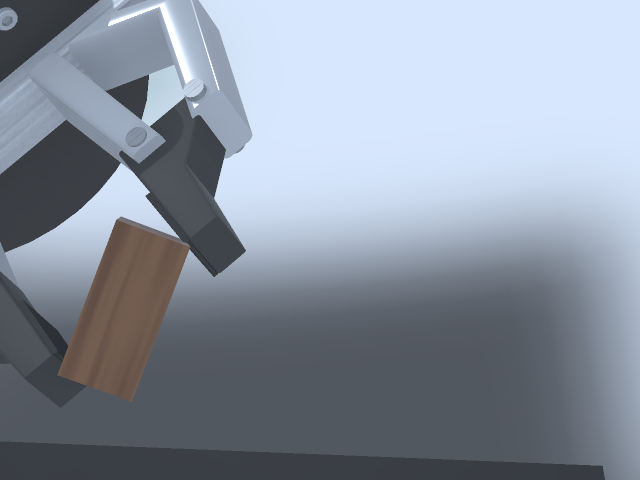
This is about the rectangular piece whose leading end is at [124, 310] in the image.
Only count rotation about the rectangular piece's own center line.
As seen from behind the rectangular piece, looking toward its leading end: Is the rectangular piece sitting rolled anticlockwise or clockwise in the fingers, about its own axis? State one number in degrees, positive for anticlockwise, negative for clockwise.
-29
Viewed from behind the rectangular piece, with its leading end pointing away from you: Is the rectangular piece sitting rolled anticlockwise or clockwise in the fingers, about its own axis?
clockwise
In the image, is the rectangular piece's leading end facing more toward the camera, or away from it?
toward
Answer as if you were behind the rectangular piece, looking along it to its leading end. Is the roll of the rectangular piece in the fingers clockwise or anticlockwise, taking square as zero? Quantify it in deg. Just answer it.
29 deg clockwise
